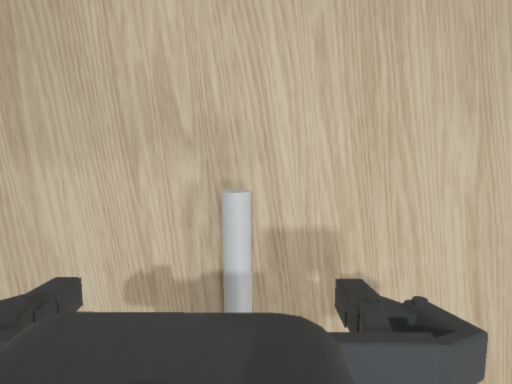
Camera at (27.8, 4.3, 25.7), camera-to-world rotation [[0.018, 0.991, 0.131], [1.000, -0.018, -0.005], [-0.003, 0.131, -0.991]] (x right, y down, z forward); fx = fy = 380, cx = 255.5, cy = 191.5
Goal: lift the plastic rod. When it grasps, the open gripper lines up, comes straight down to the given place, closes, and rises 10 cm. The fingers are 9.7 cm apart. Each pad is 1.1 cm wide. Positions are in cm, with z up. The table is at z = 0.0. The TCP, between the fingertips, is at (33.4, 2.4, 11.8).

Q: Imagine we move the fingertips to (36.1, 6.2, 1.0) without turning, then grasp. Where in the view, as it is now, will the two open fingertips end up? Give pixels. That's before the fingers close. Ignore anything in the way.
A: (214, 266) and (358, 266)

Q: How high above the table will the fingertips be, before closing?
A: 1.0 cm

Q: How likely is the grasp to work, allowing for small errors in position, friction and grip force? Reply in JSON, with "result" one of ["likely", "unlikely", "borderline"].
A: {"result": "likely"}

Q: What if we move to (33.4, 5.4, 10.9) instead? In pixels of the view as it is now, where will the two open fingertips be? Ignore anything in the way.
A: (166, 282) and (406, 283)

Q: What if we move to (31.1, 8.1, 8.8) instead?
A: (234, 214) and (449, 215)

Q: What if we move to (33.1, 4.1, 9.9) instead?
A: (141, 266) and (366, 267)

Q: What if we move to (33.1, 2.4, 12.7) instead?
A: (69, 293) and (340, 294)

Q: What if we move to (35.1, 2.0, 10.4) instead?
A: (92, 317) and (321, 318)

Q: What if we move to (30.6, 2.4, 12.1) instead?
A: (72, 220) and (337, 222)

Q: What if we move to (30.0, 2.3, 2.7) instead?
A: (144, 179) and (304, 179)
